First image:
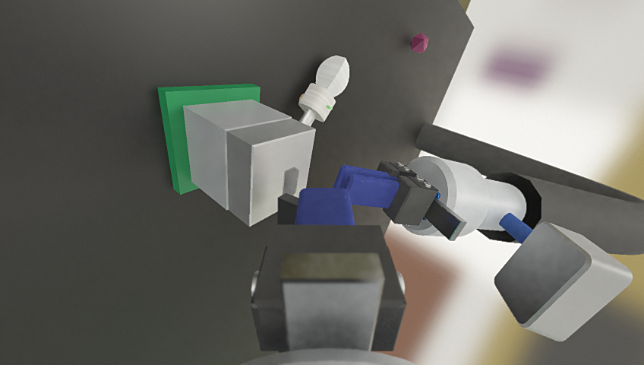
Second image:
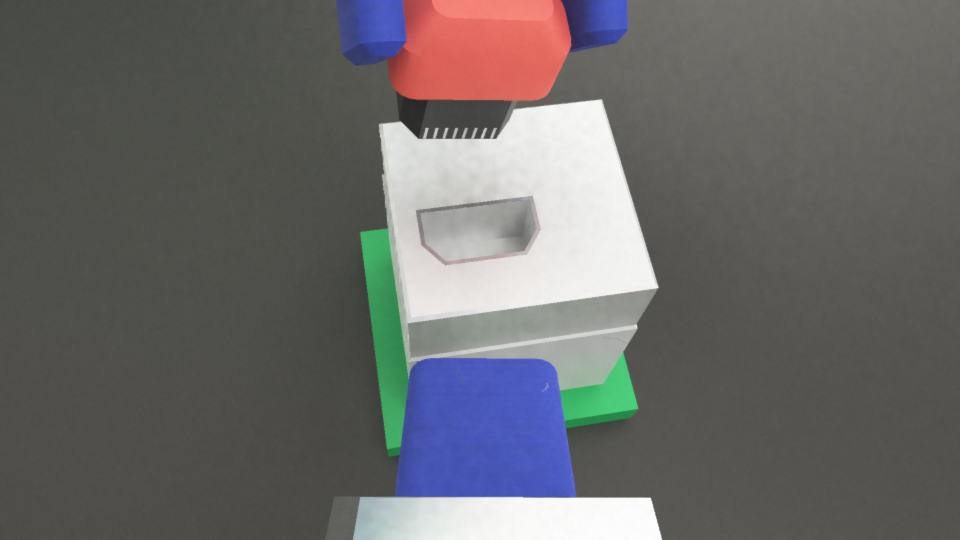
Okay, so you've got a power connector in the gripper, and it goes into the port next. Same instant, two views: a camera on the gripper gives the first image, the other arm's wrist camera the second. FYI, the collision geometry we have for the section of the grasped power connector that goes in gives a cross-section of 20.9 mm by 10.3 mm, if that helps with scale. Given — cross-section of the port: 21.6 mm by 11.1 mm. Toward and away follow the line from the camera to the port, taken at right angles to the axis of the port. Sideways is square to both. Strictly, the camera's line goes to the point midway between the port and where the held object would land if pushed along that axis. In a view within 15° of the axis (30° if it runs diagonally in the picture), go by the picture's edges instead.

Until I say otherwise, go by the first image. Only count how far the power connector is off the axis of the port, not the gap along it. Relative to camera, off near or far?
Near
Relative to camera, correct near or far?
Far
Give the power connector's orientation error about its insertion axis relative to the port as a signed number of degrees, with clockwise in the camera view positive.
2°
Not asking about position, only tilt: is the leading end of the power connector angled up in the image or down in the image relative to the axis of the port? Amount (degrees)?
down, 9°
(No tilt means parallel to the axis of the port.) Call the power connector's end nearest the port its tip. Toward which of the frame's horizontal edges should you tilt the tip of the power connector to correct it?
Toward the top edge
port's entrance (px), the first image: [290, 184]
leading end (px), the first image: [284, 211]
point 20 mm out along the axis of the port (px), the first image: [316, 200]
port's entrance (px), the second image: [480, 231]
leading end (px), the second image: [454, 115]
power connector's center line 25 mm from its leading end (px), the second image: [482, 25]
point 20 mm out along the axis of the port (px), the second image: [486, 172]
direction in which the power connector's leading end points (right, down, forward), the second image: [-0.20, 0.37, 0.90]
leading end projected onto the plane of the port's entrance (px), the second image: [452, 156]
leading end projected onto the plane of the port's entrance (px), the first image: [266, 199]
